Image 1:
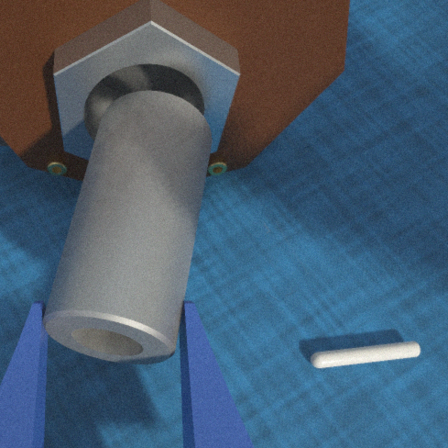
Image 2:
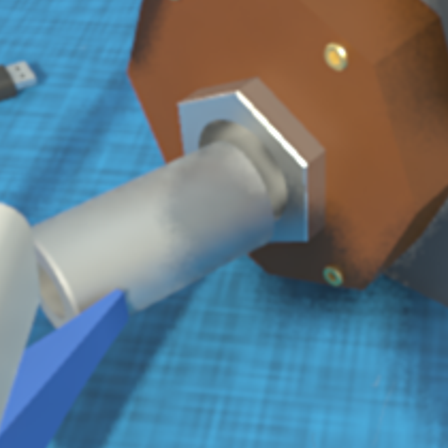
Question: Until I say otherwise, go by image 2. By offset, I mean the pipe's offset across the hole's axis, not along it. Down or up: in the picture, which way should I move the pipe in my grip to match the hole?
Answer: up

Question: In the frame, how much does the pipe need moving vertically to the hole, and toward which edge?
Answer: 4.4 mm, toward the top edge

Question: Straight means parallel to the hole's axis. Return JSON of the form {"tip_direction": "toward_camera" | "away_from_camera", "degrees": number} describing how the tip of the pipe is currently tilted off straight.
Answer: {"tip_direction": "toward_camera", "degrees": 8}

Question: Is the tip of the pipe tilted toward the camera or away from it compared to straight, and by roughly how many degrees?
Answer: Toward the camera, 8°

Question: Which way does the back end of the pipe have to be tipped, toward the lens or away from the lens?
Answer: Toward the lens

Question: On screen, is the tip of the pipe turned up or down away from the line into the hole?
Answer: down

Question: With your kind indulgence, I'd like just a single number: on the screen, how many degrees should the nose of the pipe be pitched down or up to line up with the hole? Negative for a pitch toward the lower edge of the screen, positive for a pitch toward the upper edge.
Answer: +10°

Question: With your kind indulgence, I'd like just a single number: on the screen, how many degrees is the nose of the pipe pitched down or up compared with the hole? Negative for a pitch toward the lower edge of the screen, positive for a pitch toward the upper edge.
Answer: -10°
